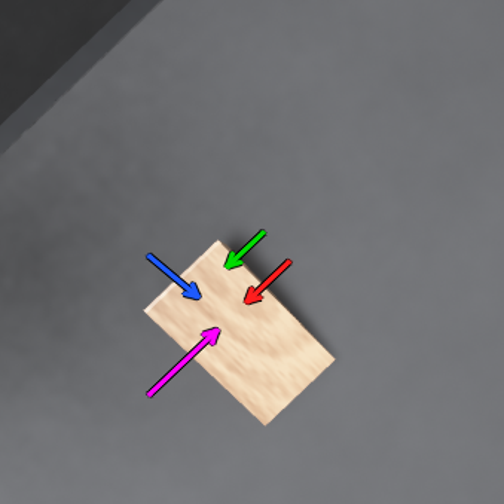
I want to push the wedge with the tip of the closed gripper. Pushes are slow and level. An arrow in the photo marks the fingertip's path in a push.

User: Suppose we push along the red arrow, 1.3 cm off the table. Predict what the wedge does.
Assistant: It slides along with almost no turn.
